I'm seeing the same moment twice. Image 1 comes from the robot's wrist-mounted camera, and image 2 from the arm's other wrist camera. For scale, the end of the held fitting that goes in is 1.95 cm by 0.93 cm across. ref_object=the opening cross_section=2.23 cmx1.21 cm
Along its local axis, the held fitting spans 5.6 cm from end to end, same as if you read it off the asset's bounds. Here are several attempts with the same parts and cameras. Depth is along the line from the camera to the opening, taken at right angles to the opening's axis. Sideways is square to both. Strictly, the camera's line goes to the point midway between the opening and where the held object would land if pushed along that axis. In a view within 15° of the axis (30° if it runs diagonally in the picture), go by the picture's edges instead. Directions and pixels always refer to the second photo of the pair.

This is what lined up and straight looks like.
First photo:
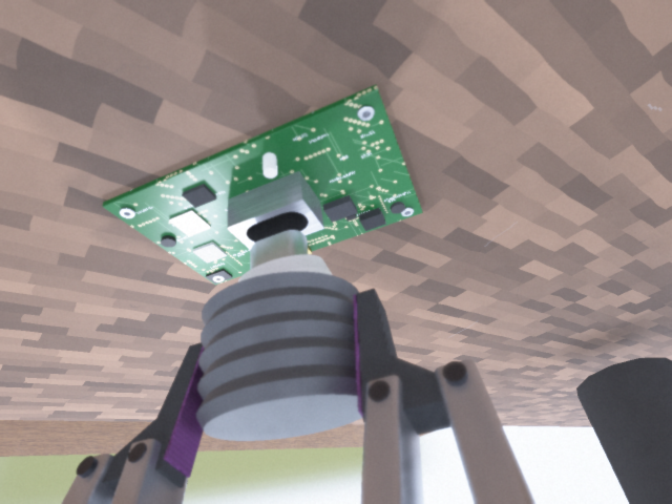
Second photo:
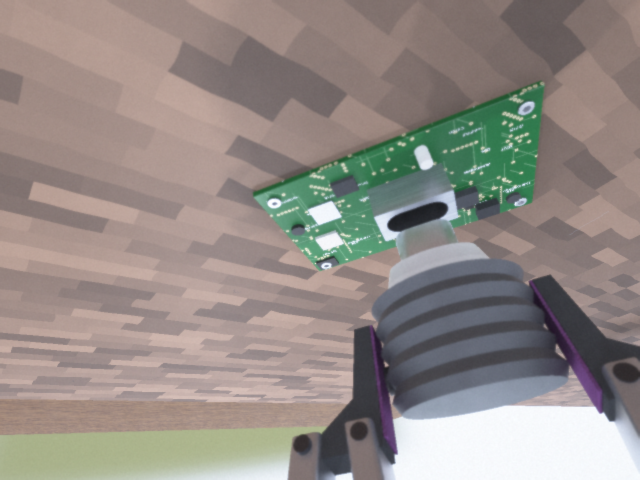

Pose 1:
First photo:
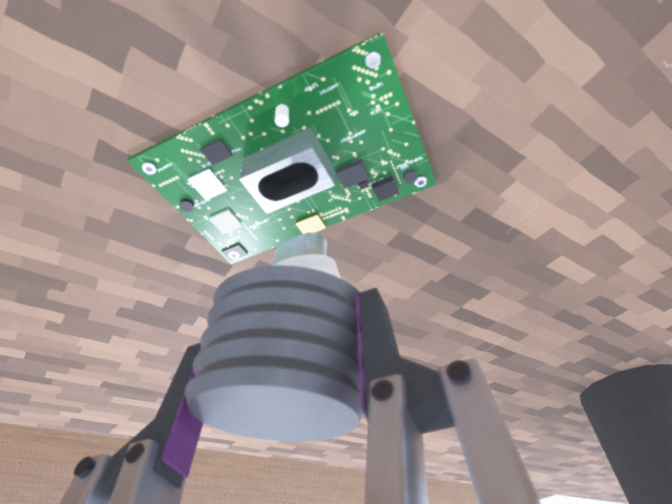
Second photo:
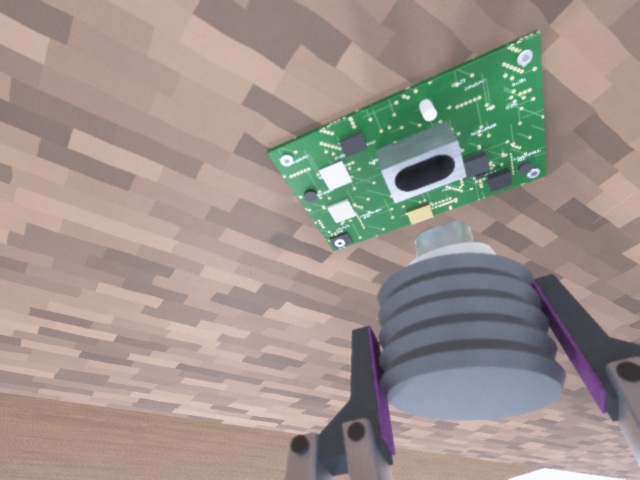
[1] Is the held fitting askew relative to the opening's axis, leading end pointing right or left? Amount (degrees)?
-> right, 9 degrees
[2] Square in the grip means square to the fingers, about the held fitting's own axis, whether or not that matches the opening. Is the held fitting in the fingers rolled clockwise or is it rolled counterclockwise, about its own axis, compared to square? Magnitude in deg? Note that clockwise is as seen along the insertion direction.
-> counterclockwise, 14 degrees
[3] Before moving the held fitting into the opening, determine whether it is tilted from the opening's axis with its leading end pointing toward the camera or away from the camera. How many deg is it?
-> 0 degrees
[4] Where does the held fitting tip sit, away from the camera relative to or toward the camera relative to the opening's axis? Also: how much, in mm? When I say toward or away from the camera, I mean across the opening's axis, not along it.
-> away, 12 mm
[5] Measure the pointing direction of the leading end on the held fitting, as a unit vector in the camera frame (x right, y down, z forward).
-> [0.06, -0.76, 0.64]
